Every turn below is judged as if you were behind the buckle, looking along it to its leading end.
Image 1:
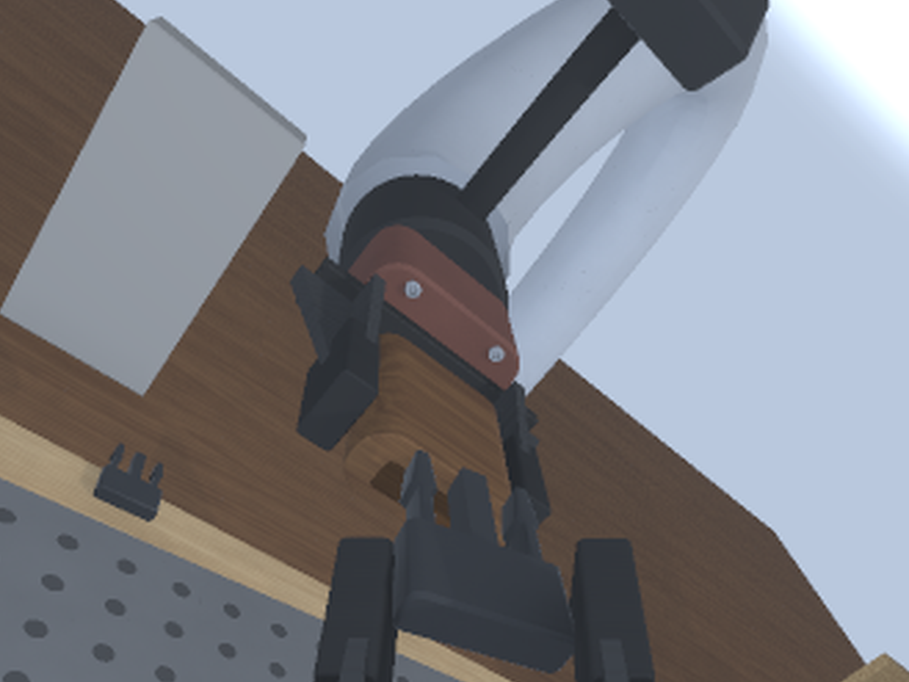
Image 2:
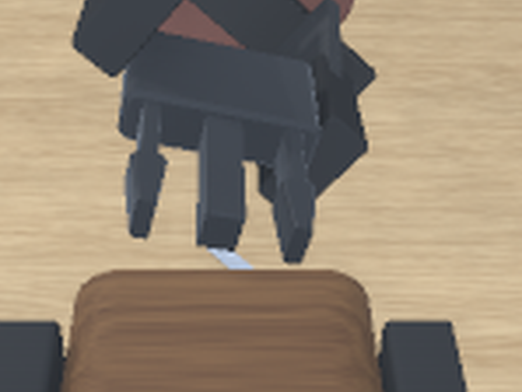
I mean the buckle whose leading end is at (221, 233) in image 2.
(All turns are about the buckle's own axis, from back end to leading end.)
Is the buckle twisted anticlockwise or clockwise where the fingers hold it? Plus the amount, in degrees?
Clockwise, 28°
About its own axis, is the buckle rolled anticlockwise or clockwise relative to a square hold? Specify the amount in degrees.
Clockwise, 28°
